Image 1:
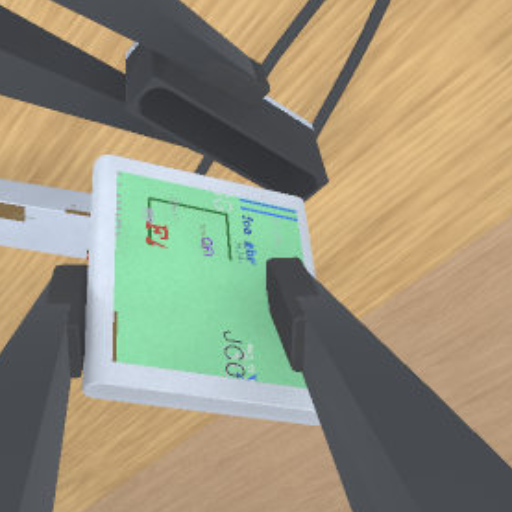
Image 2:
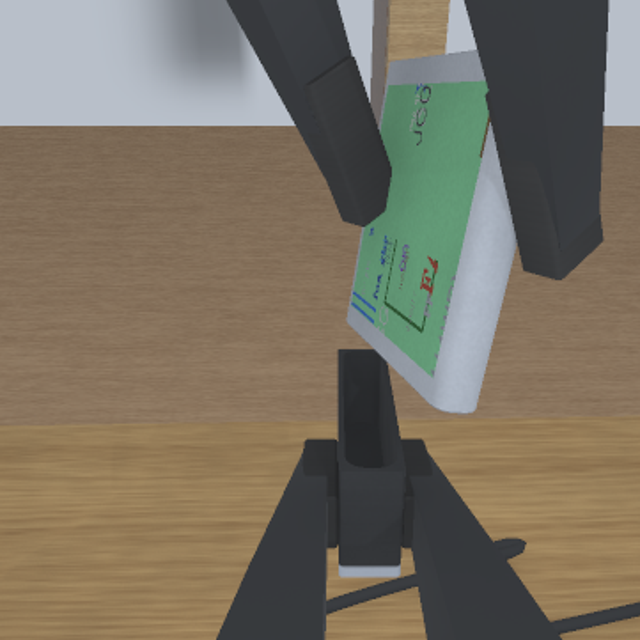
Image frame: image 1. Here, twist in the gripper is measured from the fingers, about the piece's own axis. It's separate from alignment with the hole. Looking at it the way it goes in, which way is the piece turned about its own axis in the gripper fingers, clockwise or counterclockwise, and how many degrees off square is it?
21° clockwise

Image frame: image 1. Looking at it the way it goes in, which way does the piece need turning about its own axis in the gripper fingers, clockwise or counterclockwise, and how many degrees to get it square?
21° counterclockwise

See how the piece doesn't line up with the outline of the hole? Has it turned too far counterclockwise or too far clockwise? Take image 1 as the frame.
counterclockwise

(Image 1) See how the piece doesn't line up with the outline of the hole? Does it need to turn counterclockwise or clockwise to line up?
clockwise

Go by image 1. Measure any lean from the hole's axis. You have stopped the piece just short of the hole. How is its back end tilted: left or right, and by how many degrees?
Left, 3°

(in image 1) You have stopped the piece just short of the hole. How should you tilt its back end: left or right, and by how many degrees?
Right, 3°

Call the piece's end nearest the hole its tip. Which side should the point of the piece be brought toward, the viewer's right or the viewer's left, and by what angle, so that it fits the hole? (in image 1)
The viewer's left, 3°

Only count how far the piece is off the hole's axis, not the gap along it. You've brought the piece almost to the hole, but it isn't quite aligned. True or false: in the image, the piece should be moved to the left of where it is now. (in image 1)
False

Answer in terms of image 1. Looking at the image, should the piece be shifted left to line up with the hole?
No

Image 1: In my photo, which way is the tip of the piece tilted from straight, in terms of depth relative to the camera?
Toward the camera
